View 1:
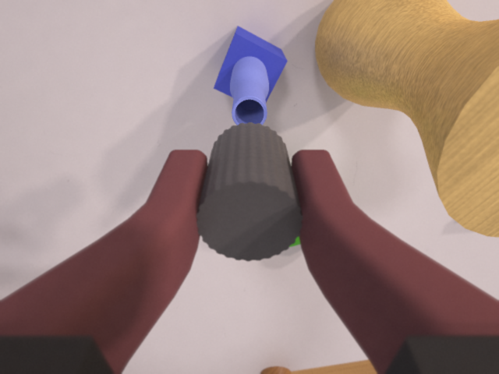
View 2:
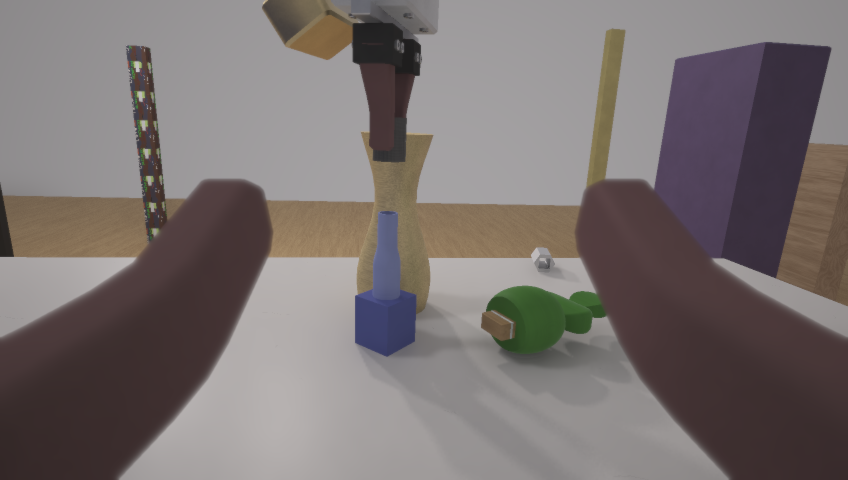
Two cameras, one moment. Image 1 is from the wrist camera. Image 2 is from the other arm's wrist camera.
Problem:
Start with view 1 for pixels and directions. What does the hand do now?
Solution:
It's lined up and straight, so guide it straight on.
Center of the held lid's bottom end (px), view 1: x=249, y=158
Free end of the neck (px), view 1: x=249, y=113
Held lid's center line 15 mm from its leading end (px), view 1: x=249, y=197
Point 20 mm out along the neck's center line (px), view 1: x=249, y=142
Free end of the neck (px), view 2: x=388, y=212
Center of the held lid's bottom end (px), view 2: x=389, y=160
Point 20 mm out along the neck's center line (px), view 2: x=388, y=176
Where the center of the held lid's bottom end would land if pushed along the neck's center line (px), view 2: x=388, y=212
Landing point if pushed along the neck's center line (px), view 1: x=249, y=113
